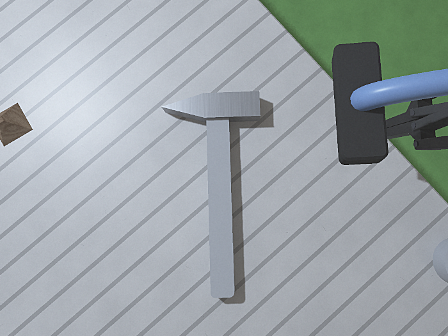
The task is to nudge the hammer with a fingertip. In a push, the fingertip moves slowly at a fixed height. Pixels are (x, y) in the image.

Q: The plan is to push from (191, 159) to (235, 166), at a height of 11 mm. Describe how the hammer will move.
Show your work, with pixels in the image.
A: In the image, it goes mostly right.
The center of mass is at (220, 117).
The push's line passes below the center of mass.
Pushing right, below the center of mass, turns it counterclockwise.
Answer: It slides, and turns counterclockwise by about 35° (seen from above).
